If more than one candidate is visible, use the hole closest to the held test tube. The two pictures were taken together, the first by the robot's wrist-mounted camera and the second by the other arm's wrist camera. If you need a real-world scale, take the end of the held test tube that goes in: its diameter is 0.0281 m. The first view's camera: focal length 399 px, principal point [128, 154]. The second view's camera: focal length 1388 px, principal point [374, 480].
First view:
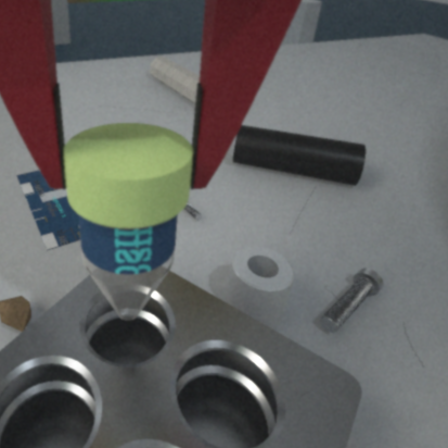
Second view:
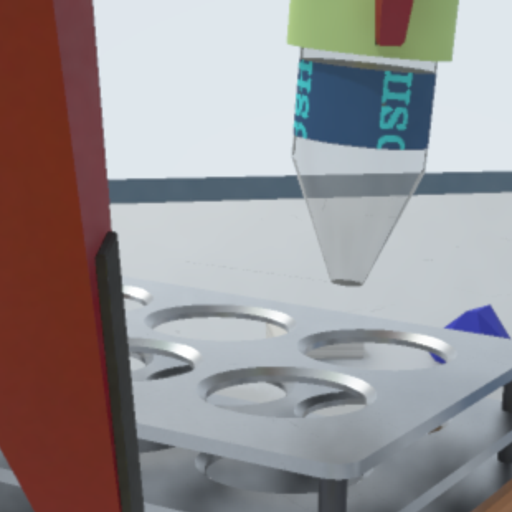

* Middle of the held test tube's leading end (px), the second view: [346, 282]
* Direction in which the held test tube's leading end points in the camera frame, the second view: [-0.10, 0.94, 0.33]
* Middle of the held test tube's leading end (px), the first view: [128, 311]
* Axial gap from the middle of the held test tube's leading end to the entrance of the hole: 14.6 mm
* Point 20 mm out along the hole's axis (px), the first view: [127, 282]
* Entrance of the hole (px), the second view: [376, 348]
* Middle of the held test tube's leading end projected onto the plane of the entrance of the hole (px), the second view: [344, 349]
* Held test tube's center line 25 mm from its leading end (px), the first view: [128, 253]

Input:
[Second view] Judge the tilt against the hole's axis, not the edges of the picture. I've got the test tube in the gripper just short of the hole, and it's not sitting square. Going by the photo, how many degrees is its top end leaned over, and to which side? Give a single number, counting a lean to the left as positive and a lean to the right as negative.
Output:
-3°

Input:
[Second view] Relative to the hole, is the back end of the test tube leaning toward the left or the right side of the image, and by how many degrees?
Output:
Toward the right side, 3 degrees

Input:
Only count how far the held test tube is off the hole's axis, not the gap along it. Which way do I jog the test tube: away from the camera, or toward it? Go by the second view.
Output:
away

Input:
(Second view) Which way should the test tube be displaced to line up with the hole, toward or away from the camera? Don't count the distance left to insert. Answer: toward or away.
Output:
away
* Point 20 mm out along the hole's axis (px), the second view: [381, 257]
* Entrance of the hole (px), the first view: [127, 321]
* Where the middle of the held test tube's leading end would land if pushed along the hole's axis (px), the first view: [128, 339]

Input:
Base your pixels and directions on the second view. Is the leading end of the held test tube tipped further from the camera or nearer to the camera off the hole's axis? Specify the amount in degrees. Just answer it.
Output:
Nearer, 1°
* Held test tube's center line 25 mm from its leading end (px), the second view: [358, 164]
